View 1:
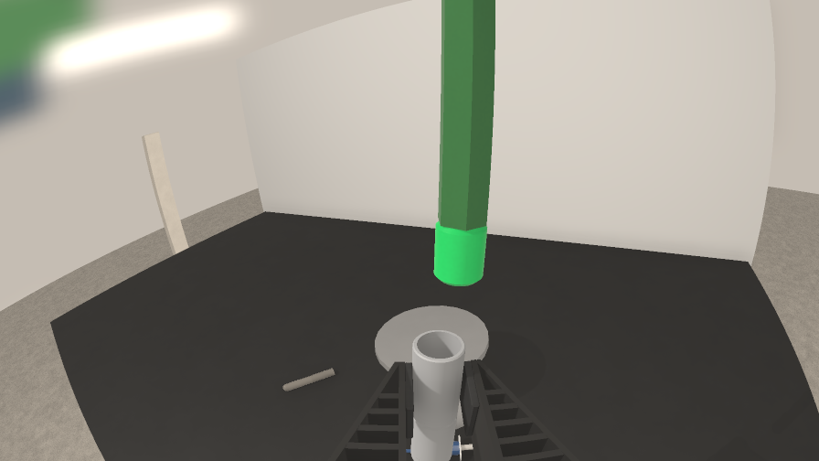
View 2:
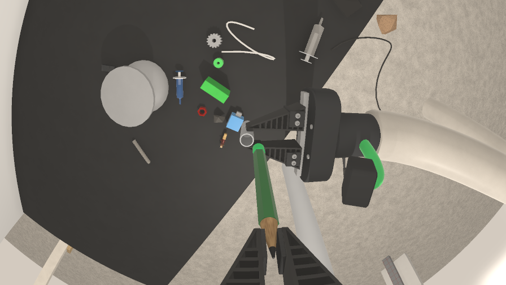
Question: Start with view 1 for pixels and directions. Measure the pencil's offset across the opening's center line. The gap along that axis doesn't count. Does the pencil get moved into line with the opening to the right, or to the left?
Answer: left
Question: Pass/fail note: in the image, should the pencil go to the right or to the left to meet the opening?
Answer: To the left
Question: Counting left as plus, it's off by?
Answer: -4 mm
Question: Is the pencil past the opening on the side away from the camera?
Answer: No
